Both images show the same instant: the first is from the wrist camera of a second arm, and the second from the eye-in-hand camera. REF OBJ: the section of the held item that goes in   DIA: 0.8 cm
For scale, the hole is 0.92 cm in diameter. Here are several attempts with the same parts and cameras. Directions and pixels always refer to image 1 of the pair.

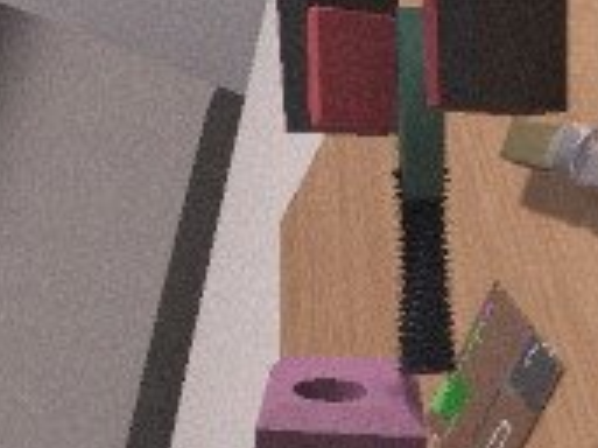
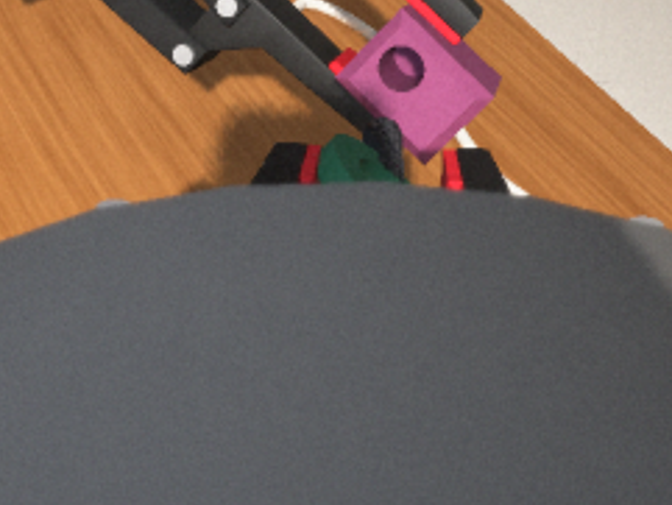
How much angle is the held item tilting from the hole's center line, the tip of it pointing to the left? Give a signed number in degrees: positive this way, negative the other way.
-5

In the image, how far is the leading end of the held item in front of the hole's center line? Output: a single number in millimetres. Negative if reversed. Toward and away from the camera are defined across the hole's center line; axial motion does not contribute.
-7.0

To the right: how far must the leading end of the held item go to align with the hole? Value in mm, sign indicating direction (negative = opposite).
-11.9

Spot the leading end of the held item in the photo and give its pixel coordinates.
(427, 371)

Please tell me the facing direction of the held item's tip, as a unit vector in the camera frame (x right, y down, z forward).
[0.03, 1.00, -0.05]

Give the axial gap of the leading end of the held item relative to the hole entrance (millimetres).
0.9 mm

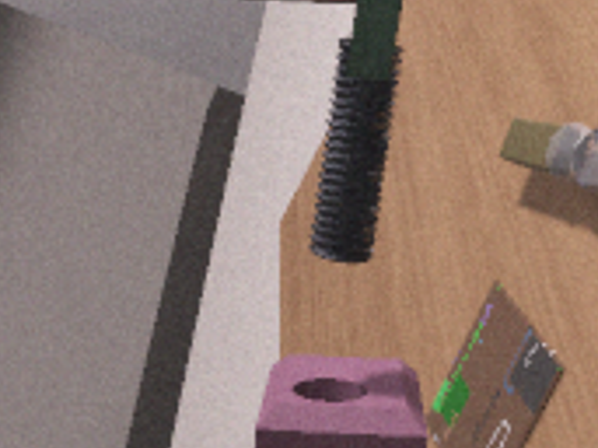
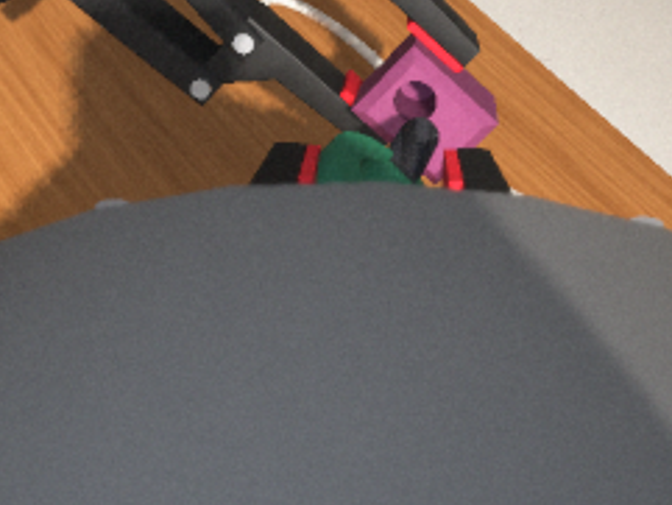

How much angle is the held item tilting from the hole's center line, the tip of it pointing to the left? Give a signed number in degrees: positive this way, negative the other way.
6

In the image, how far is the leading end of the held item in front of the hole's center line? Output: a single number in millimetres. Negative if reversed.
-2.8

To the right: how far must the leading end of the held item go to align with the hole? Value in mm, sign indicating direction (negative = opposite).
-0.5

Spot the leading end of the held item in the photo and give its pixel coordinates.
(340, 253)

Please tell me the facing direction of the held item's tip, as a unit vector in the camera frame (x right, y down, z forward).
[-0.14, 0.96, 0.24]

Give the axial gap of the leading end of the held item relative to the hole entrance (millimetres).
16.2 mm
